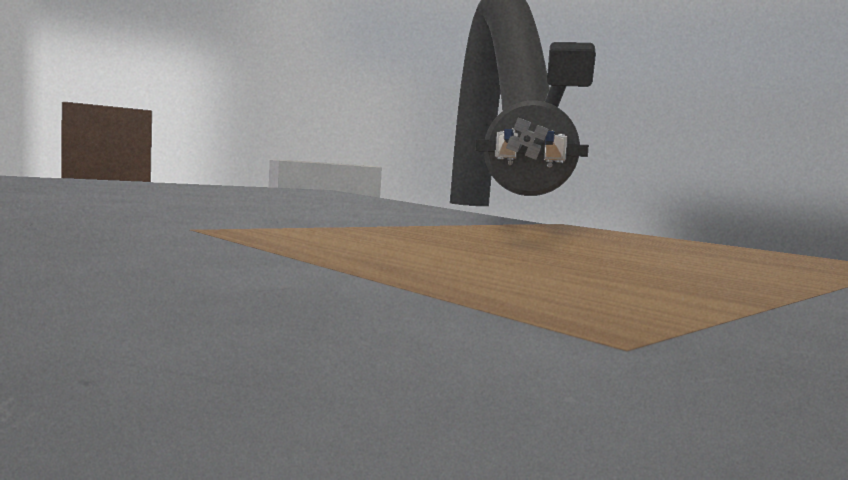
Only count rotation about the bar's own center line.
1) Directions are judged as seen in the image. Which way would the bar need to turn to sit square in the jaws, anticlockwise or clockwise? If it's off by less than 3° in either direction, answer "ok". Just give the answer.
Anticlockwise

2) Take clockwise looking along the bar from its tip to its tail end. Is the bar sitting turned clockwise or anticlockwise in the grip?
Clockwise

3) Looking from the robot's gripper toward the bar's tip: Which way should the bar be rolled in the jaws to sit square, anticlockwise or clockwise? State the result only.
Clockwise

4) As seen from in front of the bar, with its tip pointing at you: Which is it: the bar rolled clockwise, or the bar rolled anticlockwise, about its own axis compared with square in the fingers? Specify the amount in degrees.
18° clockwise
